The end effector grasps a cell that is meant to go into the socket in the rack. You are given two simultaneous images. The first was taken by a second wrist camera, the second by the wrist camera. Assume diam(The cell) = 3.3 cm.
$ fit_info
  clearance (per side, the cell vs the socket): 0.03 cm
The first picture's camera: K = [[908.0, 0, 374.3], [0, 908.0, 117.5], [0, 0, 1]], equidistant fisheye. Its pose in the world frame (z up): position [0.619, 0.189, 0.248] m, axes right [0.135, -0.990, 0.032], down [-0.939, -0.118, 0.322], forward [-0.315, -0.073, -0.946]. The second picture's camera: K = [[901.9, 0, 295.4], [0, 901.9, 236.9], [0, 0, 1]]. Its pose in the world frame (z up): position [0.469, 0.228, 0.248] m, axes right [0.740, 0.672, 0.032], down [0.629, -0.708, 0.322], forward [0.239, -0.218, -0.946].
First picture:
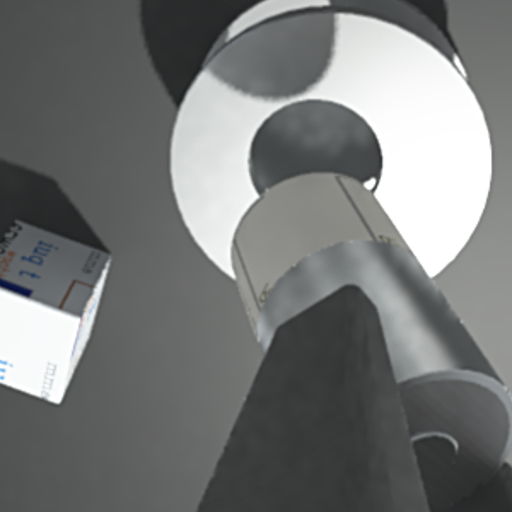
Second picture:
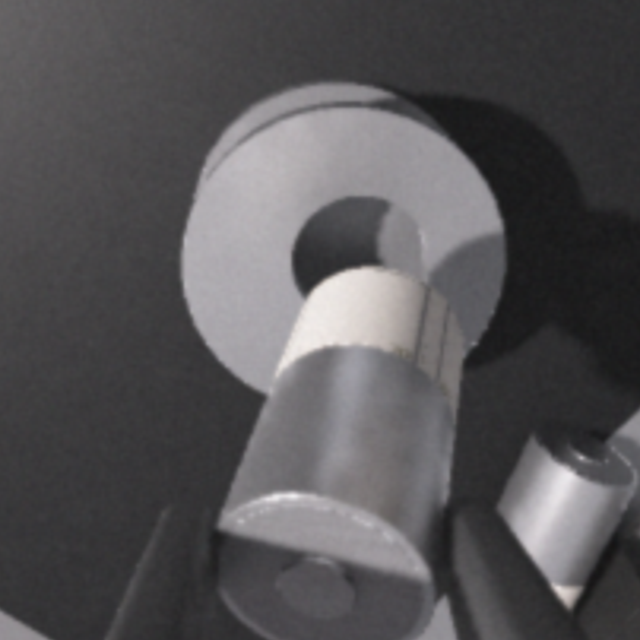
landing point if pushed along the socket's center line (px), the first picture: (316, 164)
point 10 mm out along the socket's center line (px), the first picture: (314, 179)
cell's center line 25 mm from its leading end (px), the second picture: (359, 419)
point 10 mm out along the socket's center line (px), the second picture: (363, 276)
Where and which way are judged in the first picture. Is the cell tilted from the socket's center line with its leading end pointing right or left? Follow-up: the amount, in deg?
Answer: 17 degrees left
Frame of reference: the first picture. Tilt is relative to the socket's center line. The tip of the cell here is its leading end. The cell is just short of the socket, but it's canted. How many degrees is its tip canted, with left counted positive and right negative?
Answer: +17°
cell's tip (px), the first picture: (310, 244)
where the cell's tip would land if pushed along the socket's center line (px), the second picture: (358, 261)
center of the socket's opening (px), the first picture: (315, 164)
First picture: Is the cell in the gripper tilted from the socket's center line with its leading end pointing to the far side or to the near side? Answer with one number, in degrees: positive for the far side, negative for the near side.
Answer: -5
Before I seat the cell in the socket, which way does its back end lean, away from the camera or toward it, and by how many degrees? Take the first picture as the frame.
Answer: Away from the camera, by 5 degrees.
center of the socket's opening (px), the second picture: (359, 261)
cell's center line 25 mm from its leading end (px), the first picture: (347, 317)
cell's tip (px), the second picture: (379, 338)
